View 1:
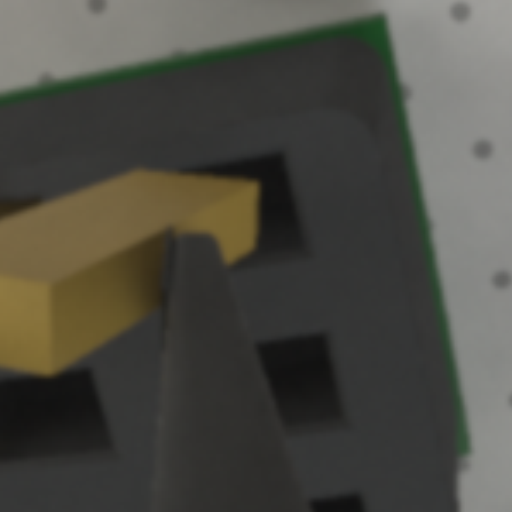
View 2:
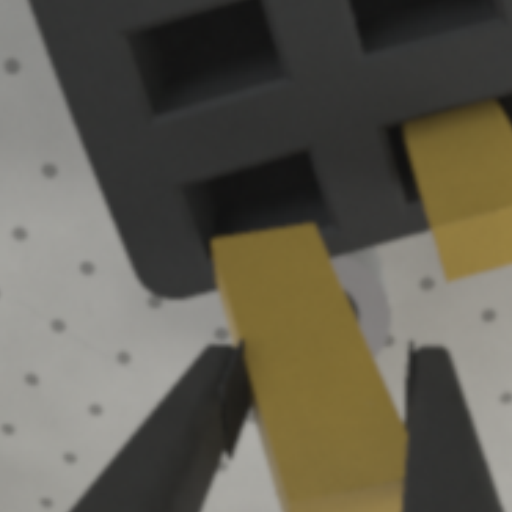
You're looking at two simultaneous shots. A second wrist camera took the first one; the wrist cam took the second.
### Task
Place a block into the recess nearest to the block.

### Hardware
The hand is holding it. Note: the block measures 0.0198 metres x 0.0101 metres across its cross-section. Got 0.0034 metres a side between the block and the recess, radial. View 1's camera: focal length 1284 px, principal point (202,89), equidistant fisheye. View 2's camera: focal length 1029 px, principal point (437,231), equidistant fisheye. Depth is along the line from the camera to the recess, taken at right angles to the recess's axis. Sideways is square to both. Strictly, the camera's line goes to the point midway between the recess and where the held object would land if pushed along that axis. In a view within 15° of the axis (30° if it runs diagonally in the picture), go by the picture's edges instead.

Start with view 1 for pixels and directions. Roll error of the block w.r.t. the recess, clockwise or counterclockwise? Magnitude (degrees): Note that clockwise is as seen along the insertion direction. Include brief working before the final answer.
Across its tip, its midline runs from (194,239) to (197,176)
Matched to the recess, that would run from (202,239) to (189,176)
So it's rolled about 14° clockwise
Answer: 14 degrees clockwise
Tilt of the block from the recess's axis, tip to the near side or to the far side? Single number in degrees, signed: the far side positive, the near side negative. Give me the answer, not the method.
+3
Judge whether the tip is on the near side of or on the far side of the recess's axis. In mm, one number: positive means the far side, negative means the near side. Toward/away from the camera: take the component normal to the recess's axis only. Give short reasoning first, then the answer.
View 1: tip at (195,208), recess at (214,217)
View 2: tip at (264,253), recess at (256,209)
Let g be the gap along the axis, d the offset away from view 1's camera, and s the offset to the right in view 1
s ≈ -3.4 mm
In view 1 it looks -0.1 mm out along the axis: 0.37 g + 0.93 d + 0.02 s = -0.1
In view 2 it looks 8.2 mm out along the axis: 0.4 g - 0.88 d - 0.24 s = 8.2
Solving: g = 9.8 mm, d = -3.9 mm
Answer: -3.9
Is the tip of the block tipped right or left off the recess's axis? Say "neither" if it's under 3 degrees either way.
Right
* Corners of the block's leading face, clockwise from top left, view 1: (138,169), (257,182), (254,247), (136,232)
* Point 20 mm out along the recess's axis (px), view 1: (194,261)
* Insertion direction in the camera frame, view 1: [0.16, -0.24, 0.96]
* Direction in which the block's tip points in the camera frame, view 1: [0.36, -0.09, 0.93]
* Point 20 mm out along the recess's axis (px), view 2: (253,254)
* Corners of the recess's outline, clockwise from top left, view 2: (179,190), (308,152), (333,228), (207,263)
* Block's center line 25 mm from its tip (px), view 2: (292,331)
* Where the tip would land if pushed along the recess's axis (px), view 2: (266,231)
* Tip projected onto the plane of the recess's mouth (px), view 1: (205,188)
